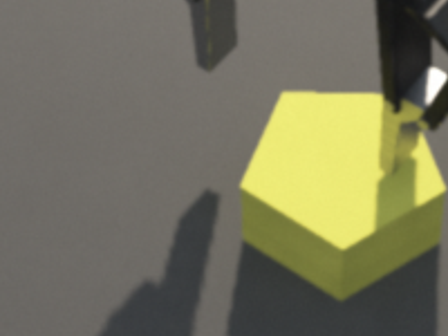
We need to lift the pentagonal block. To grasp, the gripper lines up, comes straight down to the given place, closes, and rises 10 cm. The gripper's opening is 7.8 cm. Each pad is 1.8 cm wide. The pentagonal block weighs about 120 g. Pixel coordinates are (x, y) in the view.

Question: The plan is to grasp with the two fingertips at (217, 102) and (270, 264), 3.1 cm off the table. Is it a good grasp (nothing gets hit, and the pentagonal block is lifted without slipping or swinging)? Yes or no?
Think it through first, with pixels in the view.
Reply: Way in: clear.
The fingers overlap it by 0.4 cm from their tips.
They meet a corner or a slope.
That's too steep for friction to hold.
Answer: No
